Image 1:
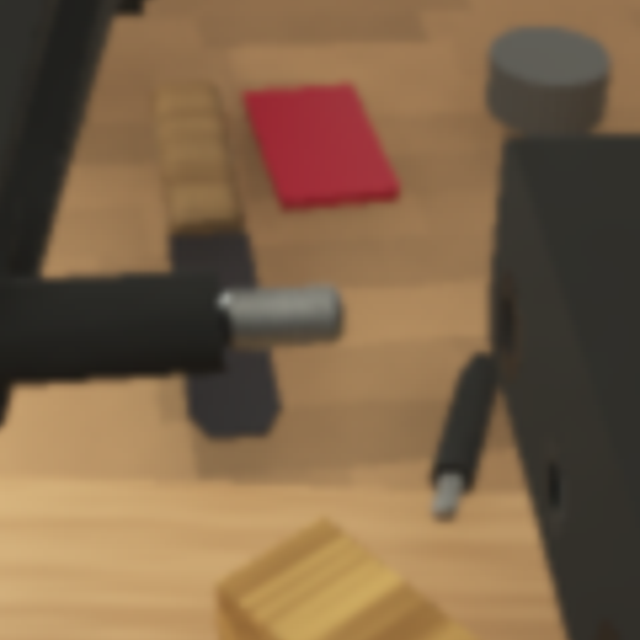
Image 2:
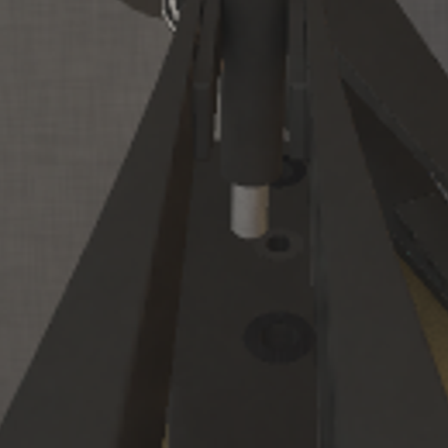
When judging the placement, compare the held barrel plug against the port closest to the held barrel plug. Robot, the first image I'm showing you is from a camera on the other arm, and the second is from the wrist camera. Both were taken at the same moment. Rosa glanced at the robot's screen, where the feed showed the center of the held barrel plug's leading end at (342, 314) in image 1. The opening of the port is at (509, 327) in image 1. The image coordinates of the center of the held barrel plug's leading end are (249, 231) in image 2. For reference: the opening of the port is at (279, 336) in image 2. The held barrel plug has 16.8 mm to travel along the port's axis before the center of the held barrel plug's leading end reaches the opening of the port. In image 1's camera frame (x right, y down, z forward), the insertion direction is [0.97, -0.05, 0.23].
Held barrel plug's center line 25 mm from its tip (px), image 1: (63, 330)
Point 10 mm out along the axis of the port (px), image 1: (408, 331)

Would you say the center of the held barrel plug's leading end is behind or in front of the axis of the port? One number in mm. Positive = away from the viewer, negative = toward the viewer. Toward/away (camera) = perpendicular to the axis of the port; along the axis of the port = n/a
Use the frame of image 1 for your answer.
-5
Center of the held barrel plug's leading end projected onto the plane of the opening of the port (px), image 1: (518, 307)
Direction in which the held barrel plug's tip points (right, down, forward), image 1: [0.97, -0.07, 0.22]

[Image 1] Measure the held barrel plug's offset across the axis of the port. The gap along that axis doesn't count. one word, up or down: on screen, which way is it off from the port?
up
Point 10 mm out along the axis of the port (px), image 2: (279, 281)
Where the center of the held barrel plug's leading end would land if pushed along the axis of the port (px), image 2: (250, 324)
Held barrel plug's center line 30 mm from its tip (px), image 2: (253, 57)

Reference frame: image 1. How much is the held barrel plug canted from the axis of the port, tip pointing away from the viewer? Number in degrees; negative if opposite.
-1

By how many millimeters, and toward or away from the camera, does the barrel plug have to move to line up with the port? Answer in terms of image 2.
3 mm toward the camera.
